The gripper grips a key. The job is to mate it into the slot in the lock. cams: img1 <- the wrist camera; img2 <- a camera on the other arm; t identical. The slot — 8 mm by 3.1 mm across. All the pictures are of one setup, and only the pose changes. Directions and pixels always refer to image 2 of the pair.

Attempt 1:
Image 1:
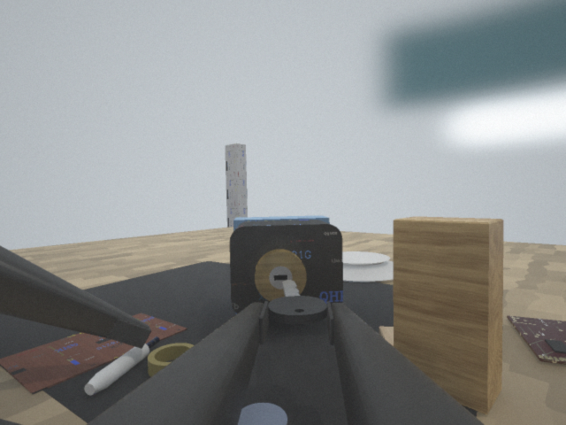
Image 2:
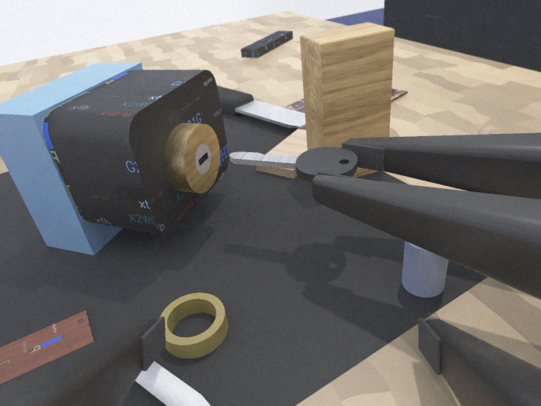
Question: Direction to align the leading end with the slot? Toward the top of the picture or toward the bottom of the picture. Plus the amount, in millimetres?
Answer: Down, 2 mm
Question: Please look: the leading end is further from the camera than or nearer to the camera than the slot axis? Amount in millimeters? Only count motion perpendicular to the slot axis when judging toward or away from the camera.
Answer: Further, 3 mm
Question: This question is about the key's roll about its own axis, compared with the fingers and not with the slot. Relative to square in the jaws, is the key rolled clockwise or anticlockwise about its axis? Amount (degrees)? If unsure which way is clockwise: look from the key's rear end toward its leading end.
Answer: 0 degrees
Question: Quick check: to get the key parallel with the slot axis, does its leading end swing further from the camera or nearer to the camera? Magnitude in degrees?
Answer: 0 degrees
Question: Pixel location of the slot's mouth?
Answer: (203, 159)
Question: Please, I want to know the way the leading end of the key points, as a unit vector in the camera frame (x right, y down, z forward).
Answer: [-0.93, -0.11, 0.36]
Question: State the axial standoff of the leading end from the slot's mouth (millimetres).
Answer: 12 mm

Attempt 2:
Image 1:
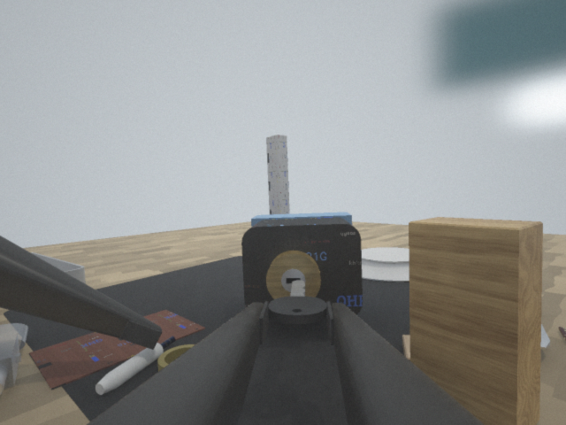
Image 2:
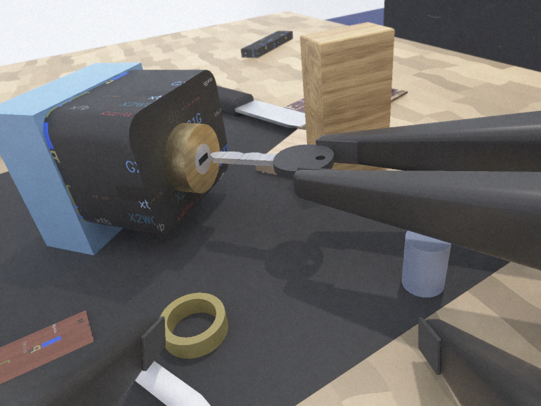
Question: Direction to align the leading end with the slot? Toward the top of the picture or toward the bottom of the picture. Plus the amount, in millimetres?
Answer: Down, 1 mm
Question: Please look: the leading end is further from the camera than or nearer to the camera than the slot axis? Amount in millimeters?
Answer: Further, 3 mm
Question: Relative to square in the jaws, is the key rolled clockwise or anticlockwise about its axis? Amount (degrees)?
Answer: 0 degrees
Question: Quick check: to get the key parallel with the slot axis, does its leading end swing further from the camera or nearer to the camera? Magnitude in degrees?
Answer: Nearer, 1 degree
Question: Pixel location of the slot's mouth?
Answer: (203, 159)
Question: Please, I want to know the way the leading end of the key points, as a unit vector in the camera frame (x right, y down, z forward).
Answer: [-0.92, -0.09, 0.37]
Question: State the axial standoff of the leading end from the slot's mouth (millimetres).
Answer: 2 mm

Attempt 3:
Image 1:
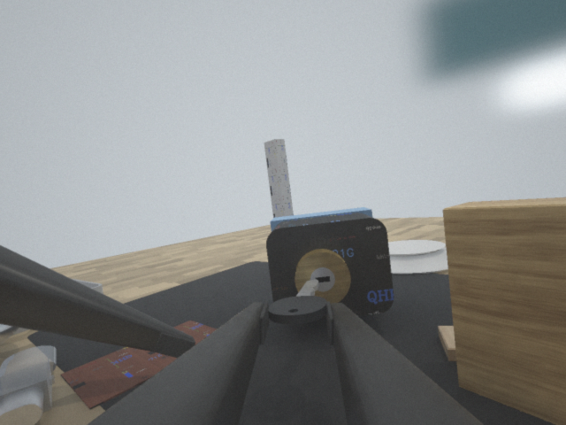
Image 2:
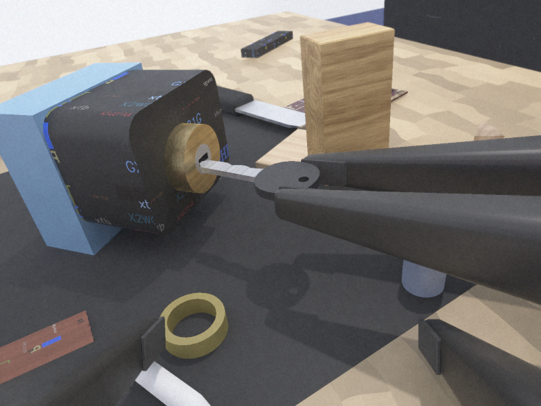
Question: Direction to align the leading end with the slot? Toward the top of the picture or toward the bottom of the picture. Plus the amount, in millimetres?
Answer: Up, 3 mm
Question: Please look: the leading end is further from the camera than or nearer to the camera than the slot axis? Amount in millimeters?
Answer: Nearer, 4 mm
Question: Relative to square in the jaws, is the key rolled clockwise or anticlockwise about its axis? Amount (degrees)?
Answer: Anticlockwise, 6 degrees
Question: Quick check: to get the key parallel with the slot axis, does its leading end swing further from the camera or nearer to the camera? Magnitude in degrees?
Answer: Nearer, 10 degrees
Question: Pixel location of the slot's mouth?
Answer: (203, 159)
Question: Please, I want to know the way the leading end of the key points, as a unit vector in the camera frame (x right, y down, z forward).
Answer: [-0.84, -0.18, 0.51]
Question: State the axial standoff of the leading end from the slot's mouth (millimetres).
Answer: 2 mm

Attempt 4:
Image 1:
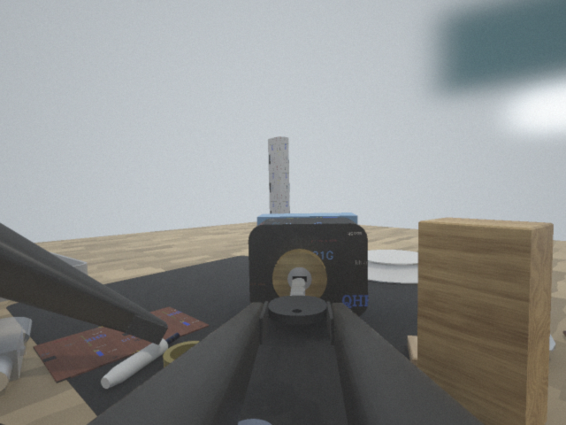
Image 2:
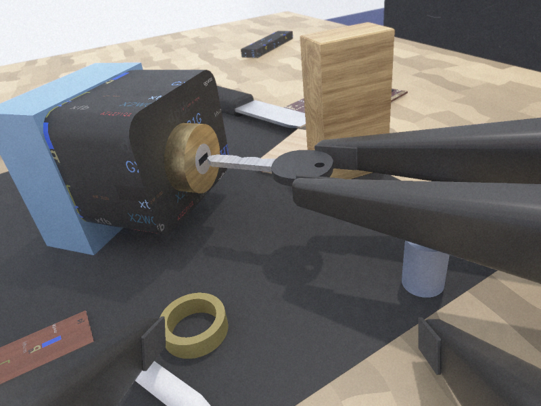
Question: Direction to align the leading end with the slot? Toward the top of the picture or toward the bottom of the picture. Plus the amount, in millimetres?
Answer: 0 mm
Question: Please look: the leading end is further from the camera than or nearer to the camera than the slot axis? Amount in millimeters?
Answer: 0 mm
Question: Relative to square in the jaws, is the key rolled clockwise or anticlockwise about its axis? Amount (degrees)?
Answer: 0 degrees
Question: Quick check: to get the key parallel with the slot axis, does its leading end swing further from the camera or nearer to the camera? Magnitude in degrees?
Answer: 0 degrees
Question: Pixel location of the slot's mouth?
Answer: (203, 159)
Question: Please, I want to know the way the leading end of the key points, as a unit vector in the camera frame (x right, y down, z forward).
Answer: [-0.93, -0.11, 0.36]
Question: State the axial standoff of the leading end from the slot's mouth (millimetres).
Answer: 3 mm
